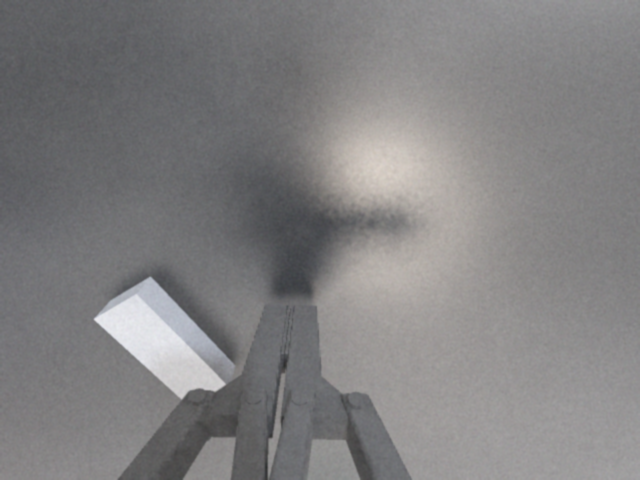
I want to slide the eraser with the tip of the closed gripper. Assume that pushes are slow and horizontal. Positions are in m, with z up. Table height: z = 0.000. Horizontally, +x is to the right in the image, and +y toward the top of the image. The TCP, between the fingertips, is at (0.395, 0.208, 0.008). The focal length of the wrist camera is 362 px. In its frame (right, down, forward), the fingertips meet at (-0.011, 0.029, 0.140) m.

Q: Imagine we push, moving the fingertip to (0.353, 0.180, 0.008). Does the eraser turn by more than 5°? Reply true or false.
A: true

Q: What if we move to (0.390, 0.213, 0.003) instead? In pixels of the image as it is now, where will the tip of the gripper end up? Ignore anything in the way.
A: (280, 297)

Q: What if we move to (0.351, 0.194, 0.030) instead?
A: (164, 385)
